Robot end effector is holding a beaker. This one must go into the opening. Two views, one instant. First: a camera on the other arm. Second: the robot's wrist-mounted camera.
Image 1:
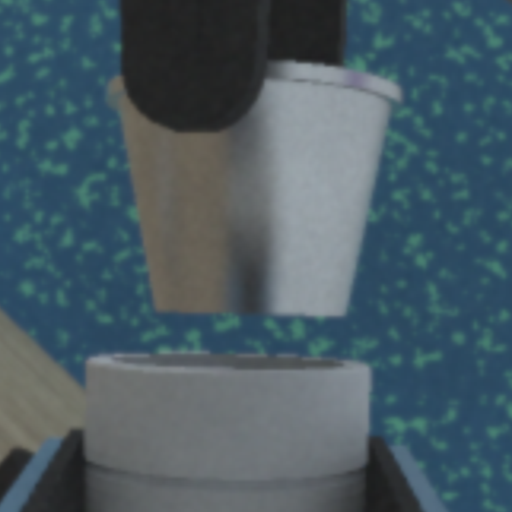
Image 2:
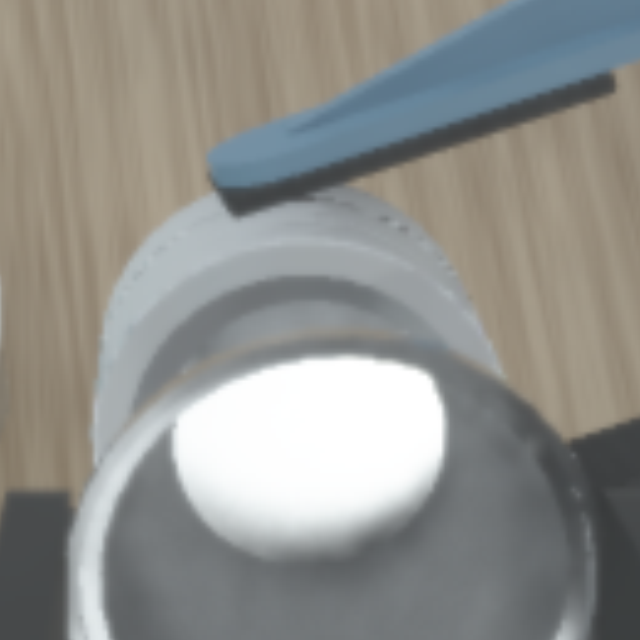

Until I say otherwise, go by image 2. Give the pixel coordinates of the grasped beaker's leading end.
(308, 438)
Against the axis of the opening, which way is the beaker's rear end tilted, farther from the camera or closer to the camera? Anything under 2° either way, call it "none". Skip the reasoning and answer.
none
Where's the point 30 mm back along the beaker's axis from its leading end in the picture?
(336, 593)
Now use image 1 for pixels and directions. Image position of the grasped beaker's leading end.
(250, 312)
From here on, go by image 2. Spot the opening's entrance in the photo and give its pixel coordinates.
(302, 441)
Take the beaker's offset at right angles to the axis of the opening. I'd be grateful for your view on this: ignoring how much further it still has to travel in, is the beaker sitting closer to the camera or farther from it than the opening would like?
closer
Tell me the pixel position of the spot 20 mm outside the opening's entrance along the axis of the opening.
(318, 534)
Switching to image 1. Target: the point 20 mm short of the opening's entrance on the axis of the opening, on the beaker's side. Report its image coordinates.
(231, 213)
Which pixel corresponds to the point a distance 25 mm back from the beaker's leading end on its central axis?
(254, 127)
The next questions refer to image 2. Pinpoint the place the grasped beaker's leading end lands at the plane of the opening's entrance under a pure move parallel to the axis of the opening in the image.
(303, 410)
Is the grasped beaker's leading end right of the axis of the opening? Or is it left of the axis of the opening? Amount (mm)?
Right, 0.6 mm
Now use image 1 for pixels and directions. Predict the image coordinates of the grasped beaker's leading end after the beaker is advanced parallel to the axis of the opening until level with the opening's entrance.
(249, 361)
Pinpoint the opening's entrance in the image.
(228, 360)
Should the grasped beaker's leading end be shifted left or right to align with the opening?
Left
